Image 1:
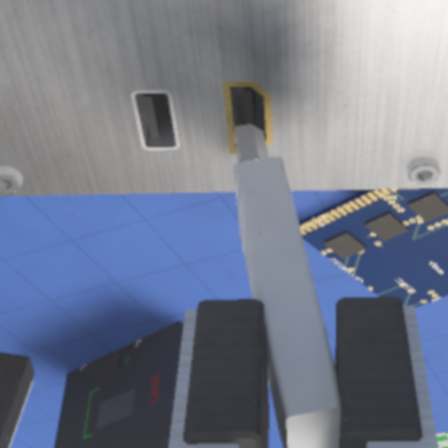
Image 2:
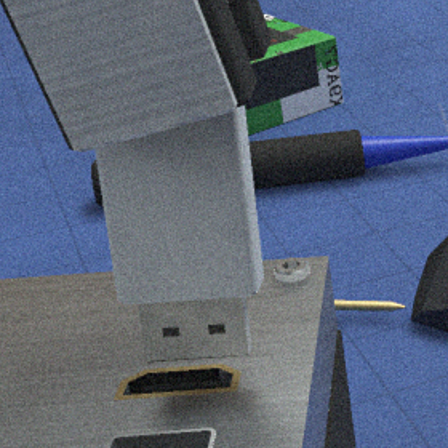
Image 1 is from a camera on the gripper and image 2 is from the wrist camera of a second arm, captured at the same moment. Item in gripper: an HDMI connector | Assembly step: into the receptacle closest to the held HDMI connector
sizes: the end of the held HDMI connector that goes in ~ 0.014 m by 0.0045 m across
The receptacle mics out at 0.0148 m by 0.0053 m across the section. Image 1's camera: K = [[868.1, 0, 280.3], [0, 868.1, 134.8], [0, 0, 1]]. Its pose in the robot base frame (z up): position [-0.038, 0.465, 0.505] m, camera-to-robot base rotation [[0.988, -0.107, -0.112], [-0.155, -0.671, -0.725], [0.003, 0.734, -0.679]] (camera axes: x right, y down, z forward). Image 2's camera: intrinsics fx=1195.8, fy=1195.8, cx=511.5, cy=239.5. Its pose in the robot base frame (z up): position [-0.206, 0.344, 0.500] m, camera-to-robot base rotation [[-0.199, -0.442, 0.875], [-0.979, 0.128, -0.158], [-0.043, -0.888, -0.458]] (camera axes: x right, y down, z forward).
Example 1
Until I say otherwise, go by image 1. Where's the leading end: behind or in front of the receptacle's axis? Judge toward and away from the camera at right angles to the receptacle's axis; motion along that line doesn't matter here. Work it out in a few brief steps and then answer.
Image 1: leading end at [250, 153], receptacle at [249, 119]
Image 2: leading end at [200, 353], receptacle at [179, 381]
Let g be the gap along the axis, d the offset away from image 1's camera, and s the offset to the right in image 1
s ≈ 0.4 mm
In image 1 it looks 5.5 mm out along the axis: 0.72 g + 0.69 d = 5.5
In image 2 it looks 3.1 mm out along the axis: 0.85 g - 0.18 d + 0.5 s = 3.1
Solving: g = 4.2 mm, d = 3.6 mm
Answer: Behind

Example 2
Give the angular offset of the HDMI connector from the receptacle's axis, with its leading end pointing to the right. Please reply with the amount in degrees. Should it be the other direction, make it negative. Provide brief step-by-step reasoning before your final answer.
Leading end at [250, 153]
30 mm back along its center line: [285, 312]
If it were straight, that would be at [245, 315]
The difference has a component of 39.8 px to the right
At about 7.22 px/mm, that's 39.8 / 7.22 = 5.5 mm
Its rear end leans asin(5.5 / 30) = 11° that way, so its leading end points to the left
Answer: -11

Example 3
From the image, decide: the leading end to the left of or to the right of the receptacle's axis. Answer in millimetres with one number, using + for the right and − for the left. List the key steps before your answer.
Leading end at [250, 153], receptacle at [249, 119]
Gap along the axis ≈ 4.2 mm
Pushed straight in, it lands at [251, 134]
Its miss has a component of 2.3 px to the right
Scale that way ≈ 6.12 px/mm
Offset = 2.3 / 6.12 = 0.4 mm
Answer: 0.4
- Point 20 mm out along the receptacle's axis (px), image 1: [246, 217]
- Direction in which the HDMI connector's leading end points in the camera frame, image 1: [-0.19, -0.72, 0.66]
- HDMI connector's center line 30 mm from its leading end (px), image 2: [173, 141]
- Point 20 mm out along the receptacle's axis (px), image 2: [154, 255]
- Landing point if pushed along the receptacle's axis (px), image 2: [205, 378]

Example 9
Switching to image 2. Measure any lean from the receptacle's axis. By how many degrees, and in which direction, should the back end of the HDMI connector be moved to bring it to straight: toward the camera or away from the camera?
10°, toward the camera

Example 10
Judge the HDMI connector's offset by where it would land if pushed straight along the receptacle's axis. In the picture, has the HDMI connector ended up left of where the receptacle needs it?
No

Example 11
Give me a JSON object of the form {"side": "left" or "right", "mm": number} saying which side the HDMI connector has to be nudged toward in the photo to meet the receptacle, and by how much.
{"side": "left", "mm": 3.5}
